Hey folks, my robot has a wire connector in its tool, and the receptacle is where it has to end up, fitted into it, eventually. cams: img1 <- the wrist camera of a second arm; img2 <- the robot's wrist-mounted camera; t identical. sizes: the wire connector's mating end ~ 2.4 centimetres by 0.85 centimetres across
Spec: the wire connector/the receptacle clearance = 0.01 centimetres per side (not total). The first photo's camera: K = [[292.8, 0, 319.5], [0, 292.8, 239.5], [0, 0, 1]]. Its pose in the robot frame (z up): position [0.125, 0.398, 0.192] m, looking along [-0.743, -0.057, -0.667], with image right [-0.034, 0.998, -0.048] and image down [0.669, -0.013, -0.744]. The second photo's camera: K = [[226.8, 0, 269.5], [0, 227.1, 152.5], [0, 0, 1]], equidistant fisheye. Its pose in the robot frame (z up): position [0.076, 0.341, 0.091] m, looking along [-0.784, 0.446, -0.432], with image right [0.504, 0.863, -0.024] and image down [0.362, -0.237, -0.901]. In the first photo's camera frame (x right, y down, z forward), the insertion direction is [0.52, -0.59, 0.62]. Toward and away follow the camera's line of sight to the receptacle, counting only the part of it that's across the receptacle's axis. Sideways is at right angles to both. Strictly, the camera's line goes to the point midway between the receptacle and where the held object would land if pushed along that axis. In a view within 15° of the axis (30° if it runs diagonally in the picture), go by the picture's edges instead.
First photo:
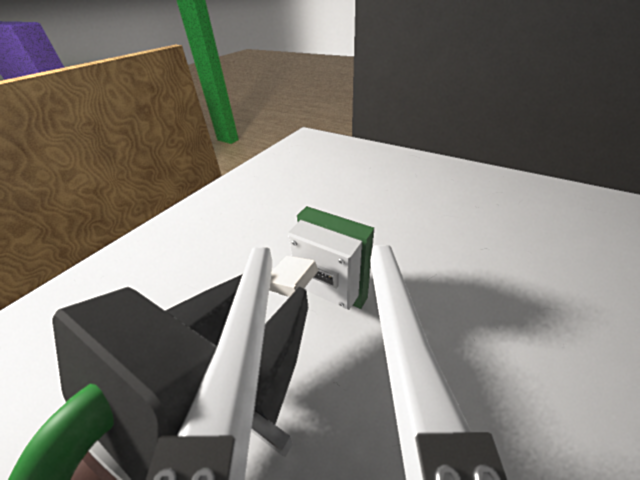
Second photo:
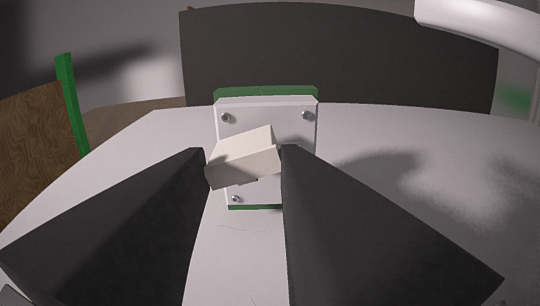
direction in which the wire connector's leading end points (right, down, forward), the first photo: [0.51, -0.59, 0.63]
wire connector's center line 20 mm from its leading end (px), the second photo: (243, 163)
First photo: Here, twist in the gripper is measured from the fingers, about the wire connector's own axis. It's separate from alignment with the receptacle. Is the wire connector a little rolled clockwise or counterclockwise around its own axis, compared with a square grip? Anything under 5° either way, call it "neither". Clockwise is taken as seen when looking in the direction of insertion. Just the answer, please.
counterclockwise
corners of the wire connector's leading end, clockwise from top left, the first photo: (286, 255), (315, 260), (319, 270), (290, 265)
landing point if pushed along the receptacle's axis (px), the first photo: (304, 259)
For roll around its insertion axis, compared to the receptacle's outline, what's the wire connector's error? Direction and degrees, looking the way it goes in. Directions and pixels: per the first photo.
Counterclockwise 16°
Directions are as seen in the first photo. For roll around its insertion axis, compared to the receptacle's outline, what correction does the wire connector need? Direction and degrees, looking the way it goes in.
Clockwise 16°
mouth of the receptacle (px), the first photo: (317, 274)
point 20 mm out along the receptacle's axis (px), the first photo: (300, 296)
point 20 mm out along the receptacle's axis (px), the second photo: (269, 182)
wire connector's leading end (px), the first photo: (302, 262)
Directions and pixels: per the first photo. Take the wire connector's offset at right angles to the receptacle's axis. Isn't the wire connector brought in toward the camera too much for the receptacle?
Yes
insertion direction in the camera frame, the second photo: [-0.02, -0.43, 0.90]
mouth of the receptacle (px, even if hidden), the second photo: (268, 158)
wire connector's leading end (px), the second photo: (246, 141)
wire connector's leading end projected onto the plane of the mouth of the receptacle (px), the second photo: (247, 138)
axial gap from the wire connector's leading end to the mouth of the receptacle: 3 mm
